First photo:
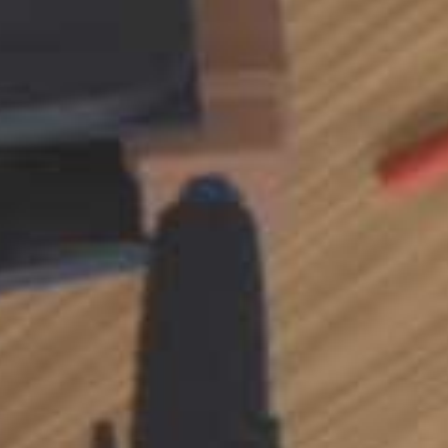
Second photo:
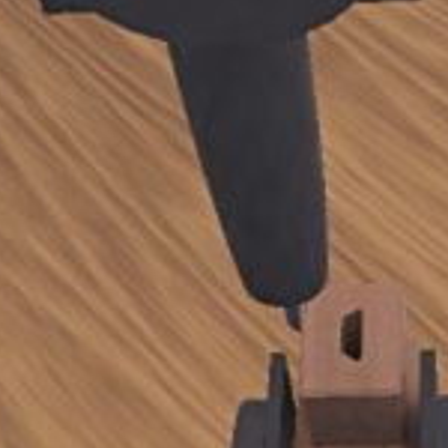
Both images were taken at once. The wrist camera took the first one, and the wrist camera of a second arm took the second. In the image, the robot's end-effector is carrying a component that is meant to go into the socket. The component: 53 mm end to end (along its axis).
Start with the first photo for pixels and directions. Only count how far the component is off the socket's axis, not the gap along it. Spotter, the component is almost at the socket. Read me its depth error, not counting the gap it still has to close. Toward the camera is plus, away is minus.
+4 mm

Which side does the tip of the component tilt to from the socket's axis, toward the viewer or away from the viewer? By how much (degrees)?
0 degrees

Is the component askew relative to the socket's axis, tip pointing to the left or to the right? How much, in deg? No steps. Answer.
5 degrees right

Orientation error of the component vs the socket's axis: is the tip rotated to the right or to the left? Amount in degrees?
5 degrees right
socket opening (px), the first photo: (212, 194)
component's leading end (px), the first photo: (208, 178)
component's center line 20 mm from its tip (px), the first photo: (202, 344)
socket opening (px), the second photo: (351, 334)
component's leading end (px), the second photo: (296, 314)
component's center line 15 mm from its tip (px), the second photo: (270, 189)
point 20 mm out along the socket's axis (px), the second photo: (327, 153)
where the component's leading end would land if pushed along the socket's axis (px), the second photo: (300, 339)
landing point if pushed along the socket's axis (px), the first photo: (206, 155)

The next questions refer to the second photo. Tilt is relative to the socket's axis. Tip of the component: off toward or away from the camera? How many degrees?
Away, 5°

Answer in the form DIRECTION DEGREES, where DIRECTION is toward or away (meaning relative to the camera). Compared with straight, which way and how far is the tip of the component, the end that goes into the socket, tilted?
away 5
